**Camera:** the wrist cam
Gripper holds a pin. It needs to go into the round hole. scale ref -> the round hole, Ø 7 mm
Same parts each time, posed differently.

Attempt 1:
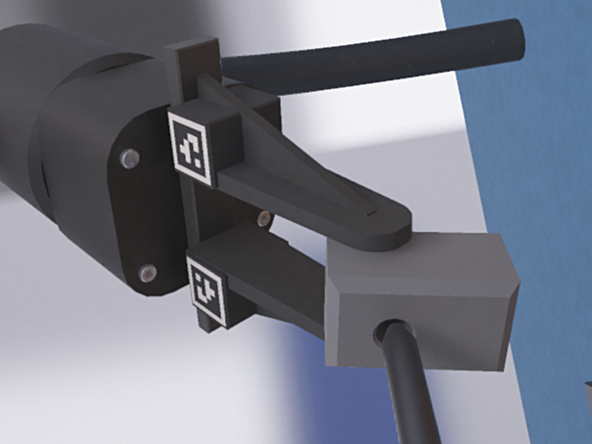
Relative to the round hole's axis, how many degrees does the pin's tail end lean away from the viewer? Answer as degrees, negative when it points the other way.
2
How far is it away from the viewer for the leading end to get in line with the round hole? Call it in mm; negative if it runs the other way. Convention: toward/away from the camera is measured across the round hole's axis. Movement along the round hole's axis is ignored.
2.9

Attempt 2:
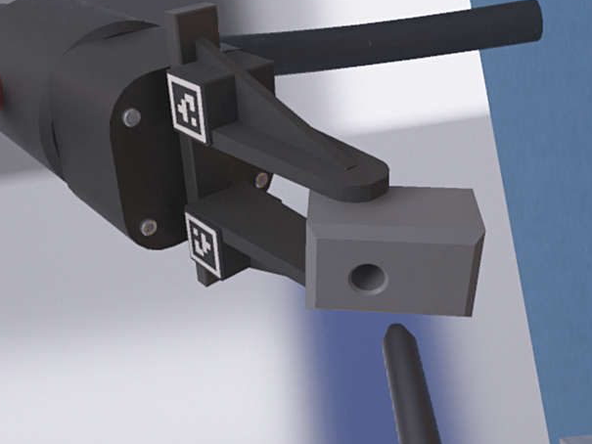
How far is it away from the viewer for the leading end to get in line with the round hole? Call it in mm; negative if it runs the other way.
-0.8

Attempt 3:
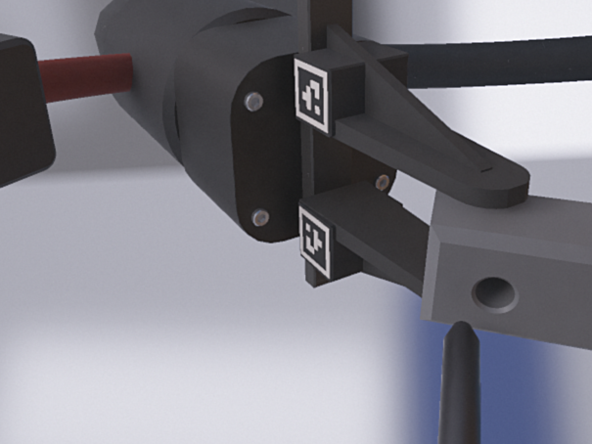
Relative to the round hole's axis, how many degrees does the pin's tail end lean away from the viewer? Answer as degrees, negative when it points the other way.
4
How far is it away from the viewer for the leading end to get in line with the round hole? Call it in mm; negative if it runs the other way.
-5.3

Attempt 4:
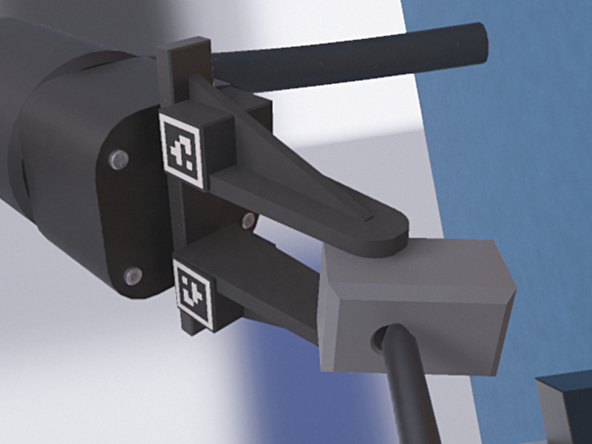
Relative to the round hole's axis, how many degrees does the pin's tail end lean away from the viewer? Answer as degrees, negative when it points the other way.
1
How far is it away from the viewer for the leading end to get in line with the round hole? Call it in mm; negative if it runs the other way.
4.3

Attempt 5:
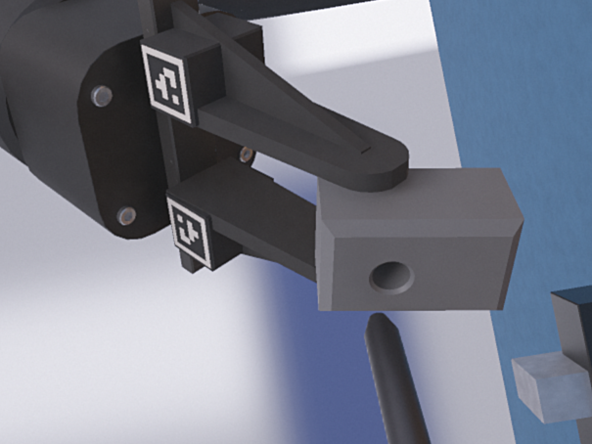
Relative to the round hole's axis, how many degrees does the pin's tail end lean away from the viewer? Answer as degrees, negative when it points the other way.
1
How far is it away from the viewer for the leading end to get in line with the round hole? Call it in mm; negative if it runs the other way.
-6.9

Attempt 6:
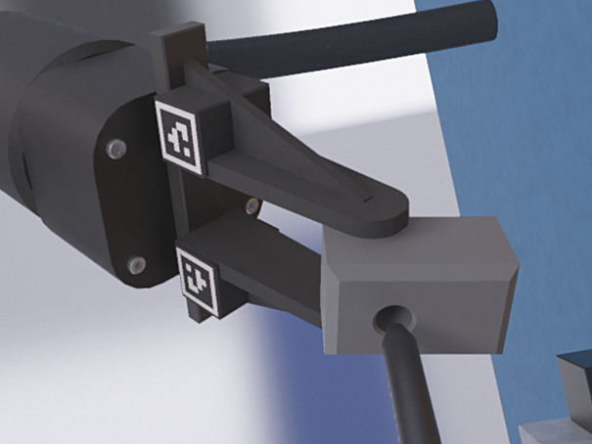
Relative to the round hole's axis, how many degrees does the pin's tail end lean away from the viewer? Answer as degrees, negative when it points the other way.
0
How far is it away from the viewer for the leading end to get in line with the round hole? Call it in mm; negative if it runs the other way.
0.0
